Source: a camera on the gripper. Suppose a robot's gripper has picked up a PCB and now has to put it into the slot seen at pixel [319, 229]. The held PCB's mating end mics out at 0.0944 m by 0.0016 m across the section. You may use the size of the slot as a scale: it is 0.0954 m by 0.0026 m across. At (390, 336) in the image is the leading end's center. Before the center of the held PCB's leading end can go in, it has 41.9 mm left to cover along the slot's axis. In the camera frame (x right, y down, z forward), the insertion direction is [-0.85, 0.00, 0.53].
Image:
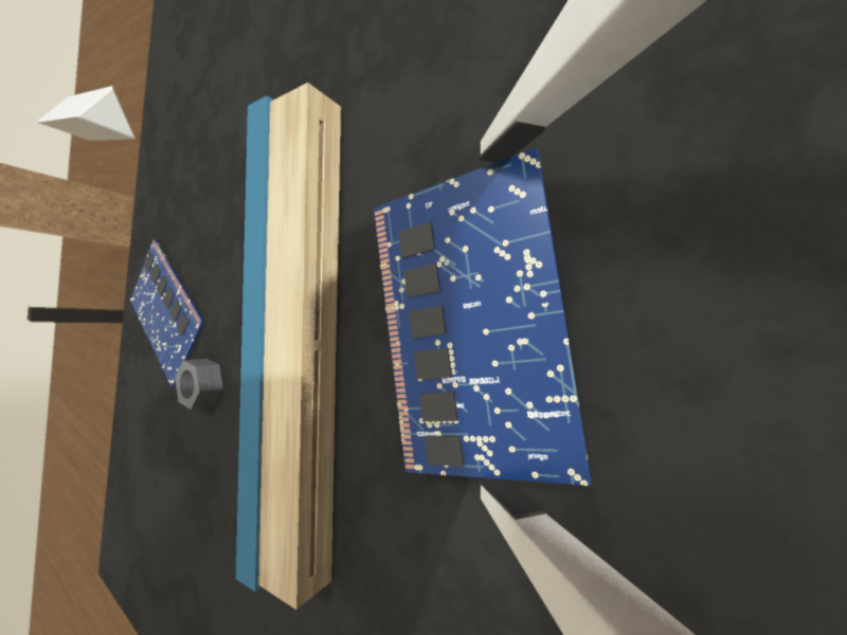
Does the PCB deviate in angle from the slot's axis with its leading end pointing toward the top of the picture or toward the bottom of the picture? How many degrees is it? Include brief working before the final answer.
Leading end at (390, 336)
50 mm back along its center line: (531, 315)
If it were straight, that would be at (531, 341)
The difference has a component of 24.2 px toward the top of the picture
At about 3.44 px/mm, that's 24.2 / 3.44 = 7.0 mm
Its tail end leans asin(7.0 / 50) = 8° that way, so its leading end points toward the bottom of the picture
Answer: 8° down
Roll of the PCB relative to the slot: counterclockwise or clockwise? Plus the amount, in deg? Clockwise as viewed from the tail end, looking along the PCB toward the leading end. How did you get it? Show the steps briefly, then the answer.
Across its leading end, its midline runs from (375, 215) to (405, 464)
Matched to the slot, that would run from (377, 215) to (403, 465)
So it's rolled about 1° counterclockwise
Answer: 1° counterclockwise
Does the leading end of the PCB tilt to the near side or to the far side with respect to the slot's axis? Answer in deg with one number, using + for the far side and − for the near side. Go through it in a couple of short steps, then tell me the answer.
If it were straight, the PCB would be seen about 53° from end-on
It's seen about 56° from end-on
Its tail end leans 56 - 53 = 3° to the far side, so its leading end points to the near side
Answer: -3
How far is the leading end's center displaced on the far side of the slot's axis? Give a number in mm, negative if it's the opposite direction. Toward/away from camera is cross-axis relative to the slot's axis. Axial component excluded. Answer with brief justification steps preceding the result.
Leading end at (390, 336), slot at (319, 229)
Gap along the axis ≈ 41.9 mm
Pushed straight in, it lands at (310, 333)
Its miss has a component of 21.3 px to the near side
Scale that way ≈ 1.84 px/mm
Offset = 21.3 / 1.84 = 11.6 mm
Answer: -11.6
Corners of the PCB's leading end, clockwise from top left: (374, 214), (376, 215), (406, 463), (404, 464)
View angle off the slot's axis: 43°
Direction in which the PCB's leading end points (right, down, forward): [-0.87, 0.15, 0.48]
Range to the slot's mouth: 16.4 cm
